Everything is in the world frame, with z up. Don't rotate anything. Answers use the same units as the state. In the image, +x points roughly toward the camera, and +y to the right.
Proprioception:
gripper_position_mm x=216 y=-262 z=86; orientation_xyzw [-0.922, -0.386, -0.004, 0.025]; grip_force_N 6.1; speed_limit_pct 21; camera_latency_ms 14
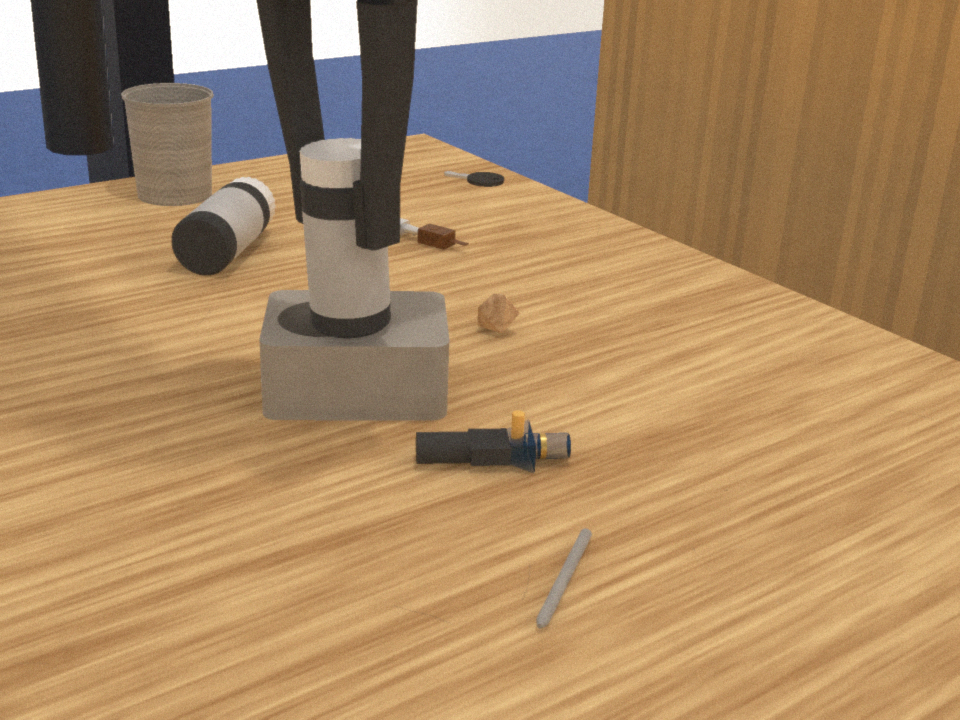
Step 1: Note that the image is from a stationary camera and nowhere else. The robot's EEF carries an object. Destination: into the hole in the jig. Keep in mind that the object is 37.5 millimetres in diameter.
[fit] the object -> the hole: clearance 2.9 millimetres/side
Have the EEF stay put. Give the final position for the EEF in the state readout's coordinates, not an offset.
x=216 y=-262 z=86
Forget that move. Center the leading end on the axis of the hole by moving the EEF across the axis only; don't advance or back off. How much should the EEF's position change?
x=-7 y=-14 z=0
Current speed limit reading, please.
21%
